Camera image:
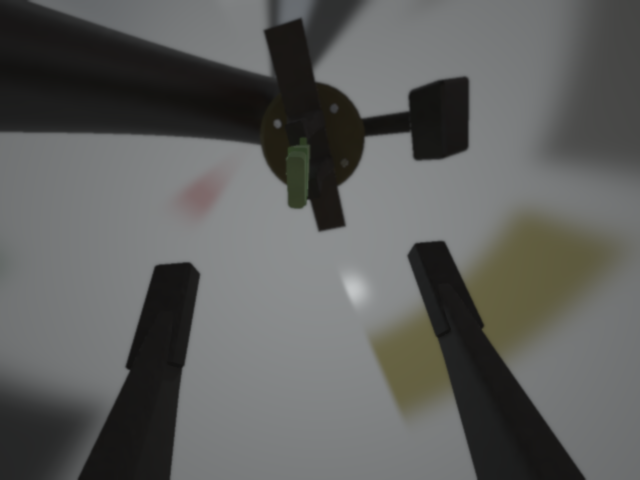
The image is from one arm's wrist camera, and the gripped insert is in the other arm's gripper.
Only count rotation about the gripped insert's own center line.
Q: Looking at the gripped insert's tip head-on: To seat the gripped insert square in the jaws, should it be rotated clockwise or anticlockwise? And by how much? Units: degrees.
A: anticlockwise, 16 degrees
